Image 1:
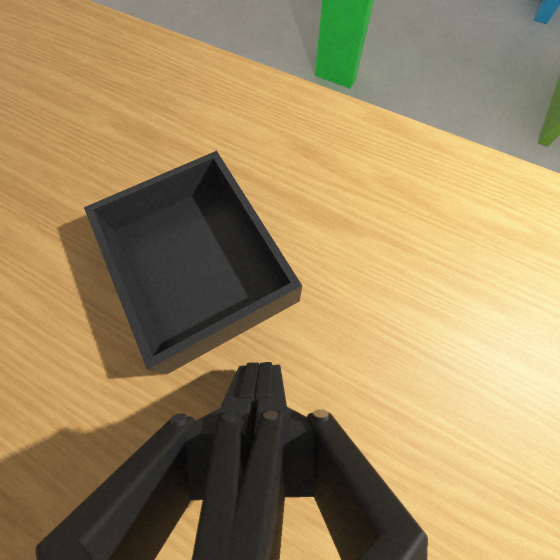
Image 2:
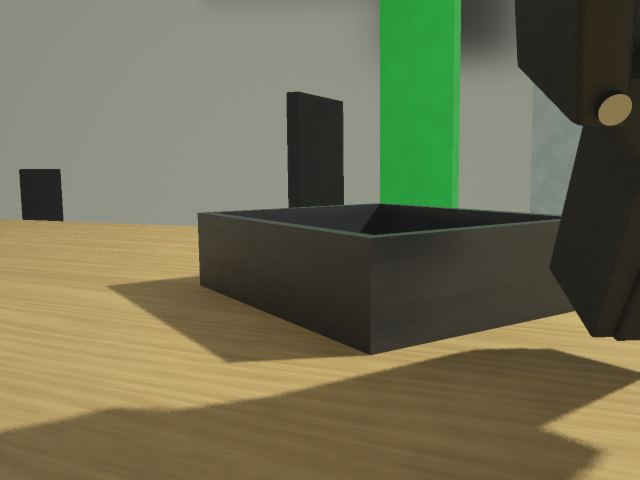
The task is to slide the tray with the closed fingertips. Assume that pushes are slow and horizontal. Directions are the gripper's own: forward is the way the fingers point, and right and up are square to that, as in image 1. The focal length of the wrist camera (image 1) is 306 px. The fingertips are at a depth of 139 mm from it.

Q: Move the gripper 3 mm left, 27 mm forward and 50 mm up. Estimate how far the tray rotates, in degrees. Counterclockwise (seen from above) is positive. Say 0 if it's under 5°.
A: 21
